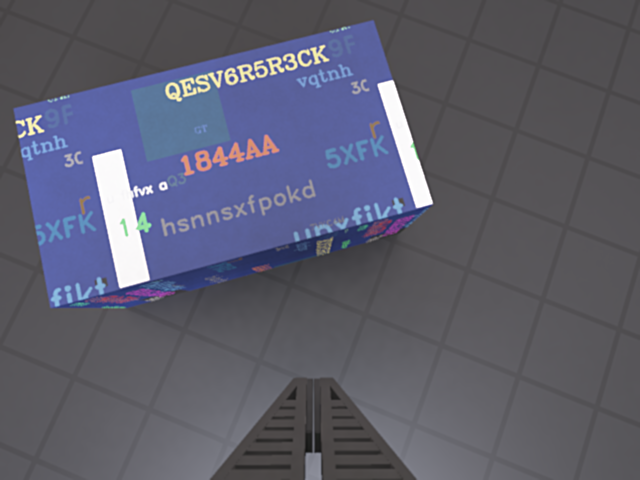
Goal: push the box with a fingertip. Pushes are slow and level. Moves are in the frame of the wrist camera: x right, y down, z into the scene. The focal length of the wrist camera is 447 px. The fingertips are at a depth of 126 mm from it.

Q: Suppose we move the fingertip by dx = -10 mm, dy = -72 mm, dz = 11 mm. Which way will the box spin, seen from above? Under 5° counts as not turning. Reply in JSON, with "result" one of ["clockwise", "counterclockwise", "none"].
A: {"result": "counterclockwise"}

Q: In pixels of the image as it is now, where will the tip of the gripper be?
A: [282, 138]

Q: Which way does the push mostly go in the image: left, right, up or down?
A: up

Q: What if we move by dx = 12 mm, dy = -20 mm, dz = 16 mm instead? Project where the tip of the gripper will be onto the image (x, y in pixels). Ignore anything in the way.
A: [351, 307]

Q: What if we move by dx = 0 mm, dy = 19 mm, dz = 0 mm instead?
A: [313, 455]
